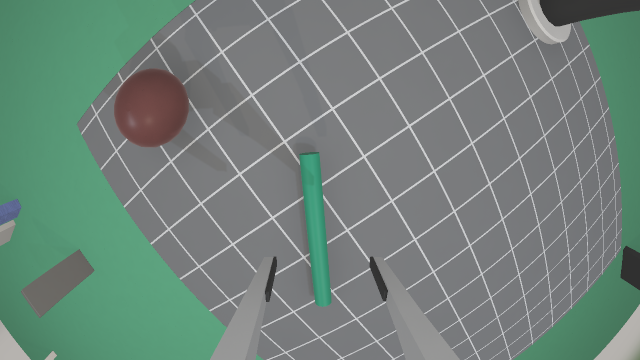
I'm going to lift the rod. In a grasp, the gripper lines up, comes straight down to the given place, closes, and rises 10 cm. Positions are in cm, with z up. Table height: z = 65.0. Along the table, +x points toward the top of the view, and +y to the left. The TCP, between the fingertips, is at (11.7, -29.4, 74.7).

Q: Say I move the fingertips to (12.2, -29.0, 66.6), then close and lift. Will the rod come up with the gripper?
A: No

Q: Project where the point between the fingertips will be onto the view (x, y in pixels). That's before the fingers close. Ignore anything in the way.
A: (315, 213)
